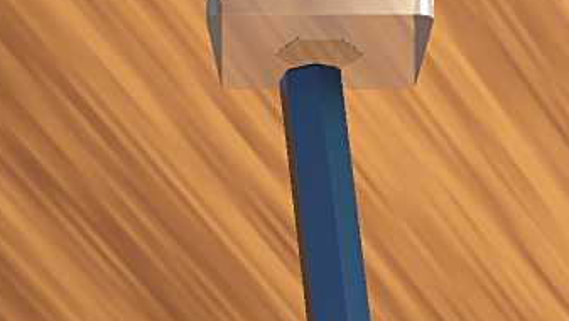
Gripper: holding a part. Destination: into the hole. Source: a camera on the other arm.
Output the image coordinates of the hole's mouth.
(319, 55)
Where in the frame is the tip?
(309, 71)
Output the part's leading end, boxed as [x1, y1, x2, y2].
[283, 63, 334, 79]
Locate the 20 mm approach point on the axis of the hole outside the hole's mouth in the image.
(319, 236)
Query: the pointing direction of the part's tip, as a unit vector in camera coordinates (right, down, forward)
[-0.12, -0.99, 0.03]
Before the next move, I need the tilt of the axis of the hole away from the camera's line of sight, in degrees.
69
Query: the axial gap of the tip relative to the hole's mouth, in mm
1.2
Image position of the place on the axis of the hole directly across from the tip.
(319, 65)
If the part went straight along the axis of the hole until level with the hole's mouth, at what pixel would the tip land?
(309, 61)
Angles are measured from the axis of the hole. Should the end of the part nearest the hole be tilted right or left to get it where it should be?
right
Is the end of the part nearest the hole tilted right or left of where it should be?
left
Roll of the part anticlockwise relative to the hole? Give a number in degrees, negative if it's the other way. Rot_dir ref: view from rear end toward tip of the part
+17
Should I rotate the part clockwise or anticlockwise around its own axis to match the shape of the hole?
clockwise
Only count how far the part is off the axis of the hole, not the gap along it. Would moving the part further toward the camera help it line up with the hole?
Yes
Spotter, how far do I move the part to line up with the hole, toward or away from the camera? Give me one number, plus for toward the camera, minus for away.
+1.8 mm
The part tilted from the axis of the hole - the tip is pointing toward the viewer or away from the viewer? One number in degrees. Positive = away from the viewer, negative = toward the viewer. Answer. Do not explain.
-5
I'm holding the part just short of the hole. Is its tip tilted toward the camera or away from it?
Toward the camera.
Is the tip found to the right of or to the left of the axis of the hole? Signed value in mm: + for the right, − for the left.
-1.1
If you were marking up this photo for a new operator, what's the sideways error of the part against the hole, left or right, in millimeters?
Left, 1.1 mm
